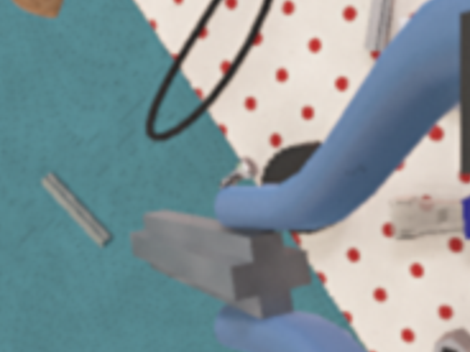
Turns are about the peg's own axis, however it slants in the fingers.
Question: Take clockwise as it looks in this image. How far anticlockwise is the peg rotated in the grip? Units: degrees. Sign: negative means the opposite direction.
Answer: +10
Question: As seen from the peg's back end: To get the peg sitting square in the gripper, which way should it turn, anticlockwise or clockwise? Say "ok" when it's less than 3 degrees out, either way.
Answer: clockwise
